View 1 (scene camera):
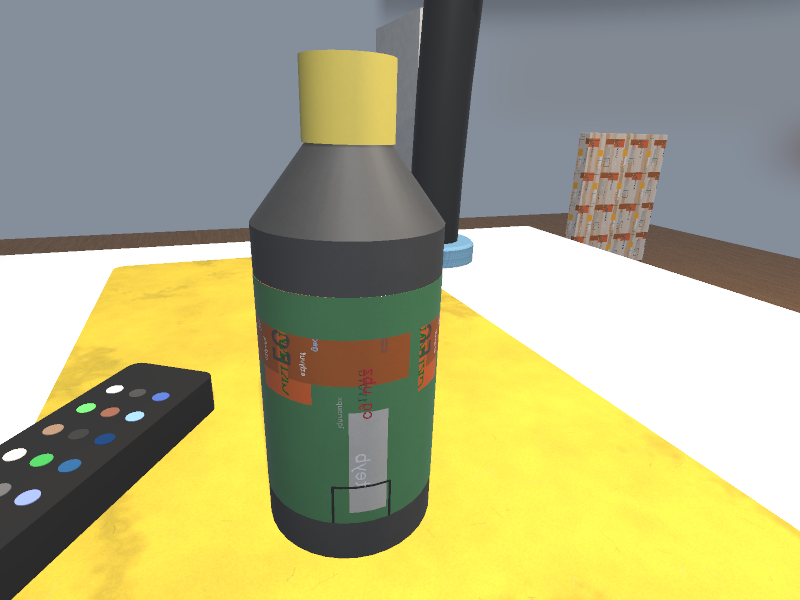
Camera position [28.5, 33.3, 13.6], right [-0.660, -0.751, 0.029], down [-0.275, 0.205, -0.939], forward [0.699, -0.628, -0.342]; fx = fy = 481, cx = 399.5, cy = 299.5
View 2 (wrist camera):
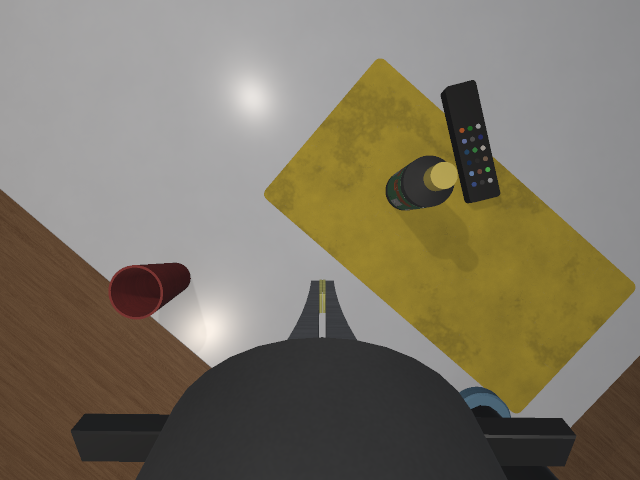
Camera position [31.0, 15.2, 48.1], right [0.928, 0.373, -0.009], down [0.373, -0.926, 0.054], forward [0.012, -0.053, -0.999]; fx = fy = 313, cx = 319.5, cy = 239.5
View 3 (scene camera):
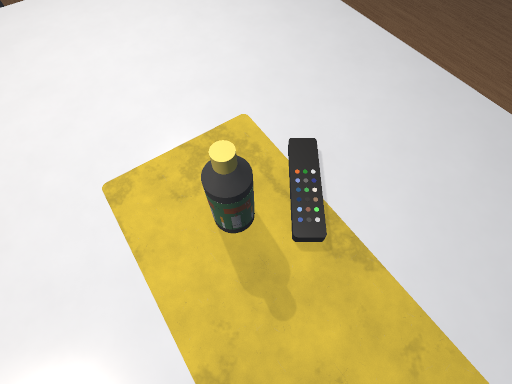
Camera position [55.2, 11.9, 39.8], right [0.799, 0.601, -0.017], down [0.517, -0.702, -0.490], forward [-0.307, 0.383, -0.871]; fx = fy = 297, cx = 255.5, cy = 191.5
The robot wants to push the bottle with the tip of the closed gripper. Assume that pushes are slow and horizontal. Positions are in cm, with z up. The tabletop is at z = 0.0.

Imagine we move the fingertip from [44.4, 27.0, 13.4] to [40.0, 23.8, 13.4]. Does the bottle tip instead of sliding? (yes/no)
yes
